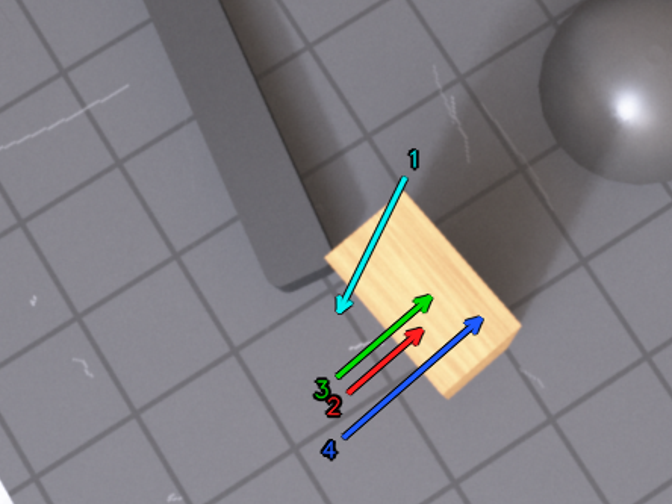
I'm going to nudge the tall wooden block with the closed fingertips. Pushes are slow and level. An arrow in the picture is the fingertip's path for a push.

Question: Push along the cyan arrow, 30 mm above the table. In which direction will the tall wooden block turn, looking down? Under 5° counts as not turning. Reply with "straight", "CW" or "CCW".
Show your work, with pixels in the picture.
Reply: The push goes from [404, 178] to [339, 311].
In the picture, it goes mostly down.
The center of mass is at [428, 309]. Projected to the push's height, it's at [430, 313].
The push's line passes left of the center of mass.
Pushing down, left of the center of mass, turns it counterclockwise.
Answer: CCW
